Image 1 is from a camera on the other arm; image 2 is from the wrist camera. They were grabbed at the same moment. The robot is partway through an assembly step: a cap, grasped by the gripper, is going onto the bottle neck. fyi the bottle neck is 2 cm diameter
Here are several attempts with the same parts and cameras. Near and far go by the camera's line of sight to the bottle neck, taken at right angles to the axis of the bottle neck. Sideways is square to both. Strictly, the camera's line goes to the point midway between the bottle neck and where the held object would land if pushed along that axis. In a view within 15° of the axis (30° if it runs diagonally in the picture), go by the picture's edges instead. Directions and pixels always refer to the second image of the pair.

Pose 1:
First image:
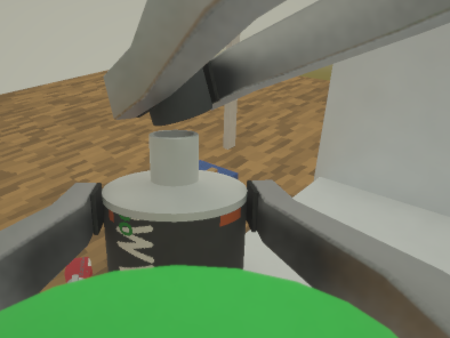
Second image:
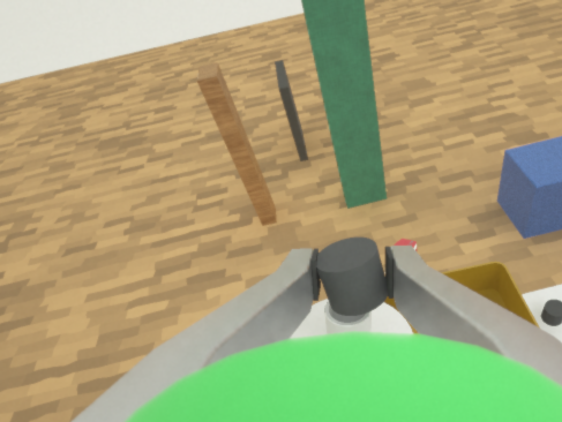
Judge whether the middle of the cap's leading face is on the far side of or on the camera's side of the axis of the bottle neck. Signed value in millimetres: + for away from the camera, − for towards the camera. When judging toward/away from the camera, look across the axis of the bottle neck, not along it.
0.3
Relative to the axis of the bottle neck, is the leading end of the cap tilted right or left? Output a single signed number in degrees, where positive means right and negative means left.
13
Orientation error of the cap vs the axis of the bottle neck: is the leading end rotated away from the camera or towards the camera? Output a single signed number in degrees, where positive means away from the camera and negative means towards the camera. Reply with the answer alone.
-9
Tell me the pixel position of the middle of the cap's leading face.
(359, 296)

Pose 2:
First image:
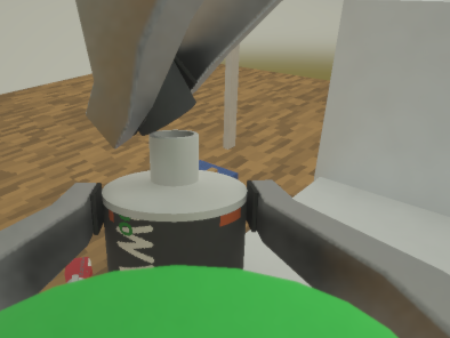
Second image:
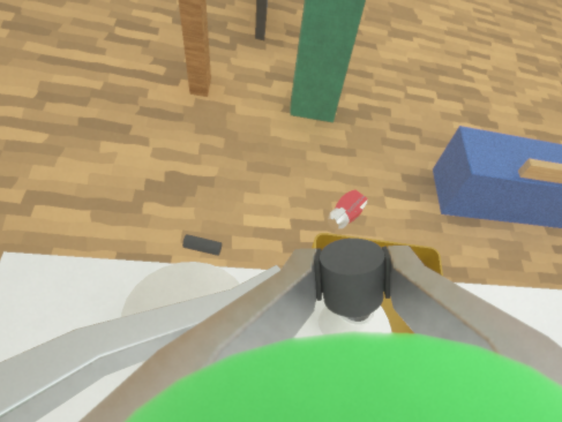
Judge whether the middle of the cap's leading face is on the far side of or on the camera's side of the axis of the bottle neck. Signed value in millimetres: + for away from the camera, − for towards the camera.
-2.2
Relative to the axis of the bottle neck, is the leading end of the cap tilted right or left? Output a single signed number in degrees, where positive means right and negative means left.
29
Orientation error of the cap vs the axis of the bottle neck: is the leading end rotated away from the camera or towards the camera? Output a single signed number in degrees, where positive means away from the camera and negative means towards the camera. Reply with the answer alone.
-3
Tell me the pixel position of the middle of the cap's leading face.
(353, 297)
